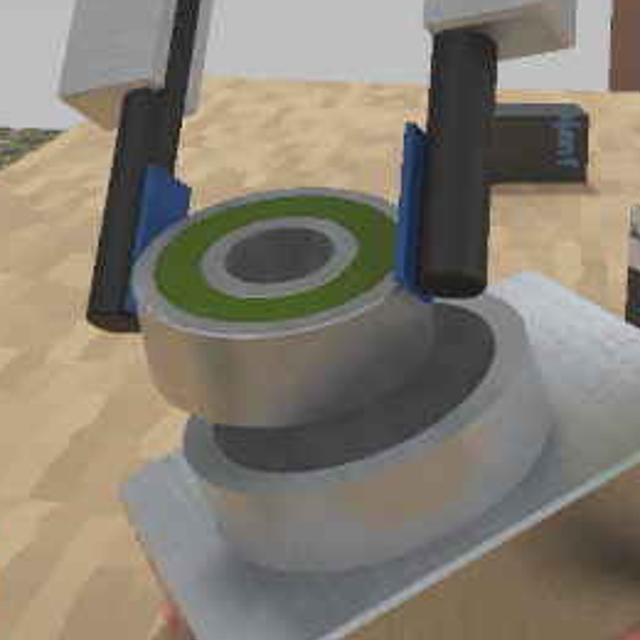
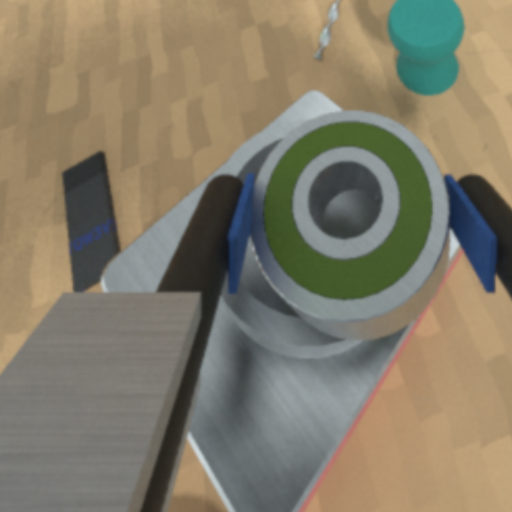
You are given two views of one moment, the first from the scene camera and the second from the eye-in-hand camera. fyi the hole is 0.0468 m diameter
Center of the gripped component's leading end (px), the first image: [292, 340]
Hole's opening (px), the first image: [353, 380]
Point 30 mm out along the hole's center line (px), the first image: [290, 214]
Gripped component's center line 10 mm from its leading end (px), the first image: [284, 287]
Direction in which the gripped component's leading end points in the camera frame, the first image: [0.08, 0.90, 0.43]
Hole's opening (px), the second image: [309, 211]
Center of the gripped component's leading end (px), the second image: [355, 224]
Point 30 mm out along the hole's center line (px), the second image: [310, 157]
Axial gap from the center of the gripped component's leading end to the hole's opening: 5 mm
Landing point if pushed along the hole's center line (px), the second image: [353, 232]
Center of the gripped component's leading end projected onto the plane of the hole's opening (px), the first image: [303, 368]
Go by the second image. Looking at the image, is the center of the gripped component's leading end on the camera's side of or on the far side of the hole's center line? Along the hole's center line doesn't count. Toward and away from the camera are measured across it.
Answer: Camera's side
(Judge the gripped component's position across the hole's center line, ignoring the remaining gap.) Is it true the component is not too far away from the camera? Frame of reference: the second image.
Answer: Yes
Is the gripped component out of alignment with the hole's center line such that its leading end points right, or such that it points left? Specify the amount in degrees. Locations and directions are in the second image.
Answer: 13 degrees right
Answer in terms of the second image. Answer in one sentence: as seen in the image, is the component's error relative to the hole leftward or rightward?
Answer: Its error is rightward.
